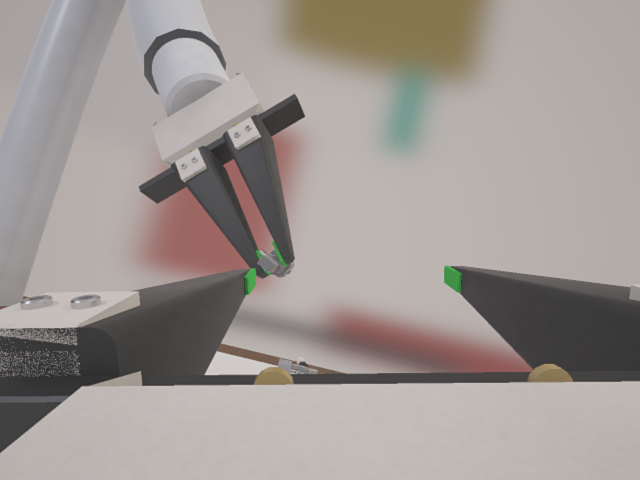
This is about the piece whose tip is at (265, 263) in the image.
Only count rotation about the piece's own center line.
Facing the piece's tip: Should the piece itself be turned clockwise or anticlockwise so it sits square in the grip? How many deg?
Clockwise, 20°
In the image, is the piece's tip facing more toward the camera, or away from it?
Toward
